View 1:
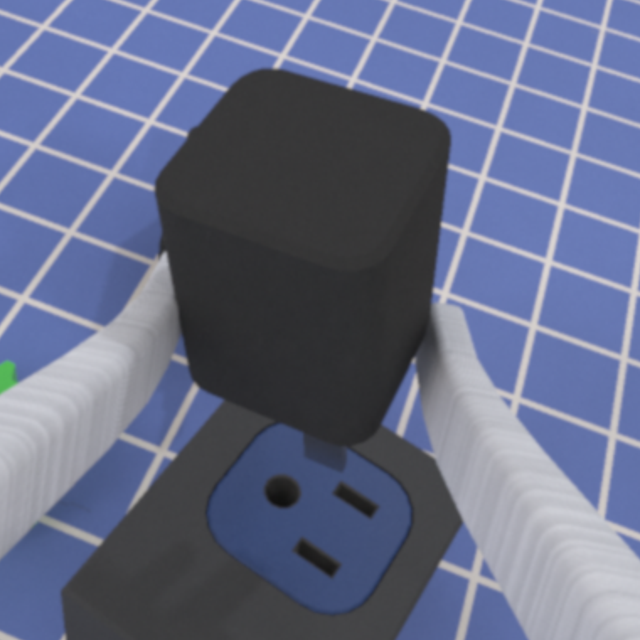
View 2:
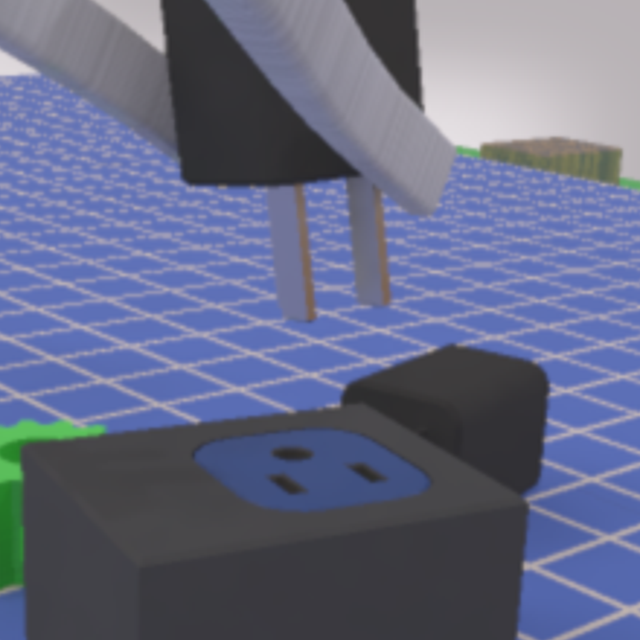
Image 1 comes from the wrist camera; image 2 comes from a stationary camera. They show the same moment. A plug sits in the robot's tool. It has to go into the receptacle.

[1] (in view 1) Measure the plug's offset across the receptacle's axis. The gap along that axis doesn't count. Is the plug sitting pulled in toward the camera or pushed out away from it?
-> Pushed out away from the camera, 4.2 mm.

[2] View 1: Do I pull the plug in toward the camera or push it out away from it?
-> Pull it in toward the camera, 4.2 mm.

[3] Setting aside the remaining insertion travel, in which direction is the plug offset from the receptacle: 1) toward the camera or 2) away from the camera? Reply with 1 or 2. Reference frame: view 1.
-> 2

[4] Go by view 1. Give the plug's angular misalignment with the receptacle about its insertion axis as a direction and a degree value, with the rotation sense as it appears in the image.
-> anticlockwise 6.8 deg

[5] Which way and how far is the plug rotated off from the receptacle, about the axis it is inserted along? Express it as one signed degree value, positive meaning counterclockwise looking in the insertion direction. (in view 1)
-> +6.8°

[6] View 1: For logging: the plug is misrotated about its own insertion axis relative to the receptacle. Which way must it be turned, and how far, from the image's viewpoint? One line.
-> clockwise 6.8 degrees

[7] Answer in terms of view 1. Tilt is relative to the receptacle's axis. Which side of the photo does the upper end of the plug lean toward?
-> The left.

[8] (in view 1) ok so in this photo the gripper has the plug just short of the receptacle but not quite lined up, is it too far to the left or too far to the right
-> too far to the left

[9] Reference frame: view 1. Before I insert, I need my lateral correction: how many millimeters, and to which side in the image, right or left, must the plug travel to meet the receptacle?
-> 4.3 mm, right
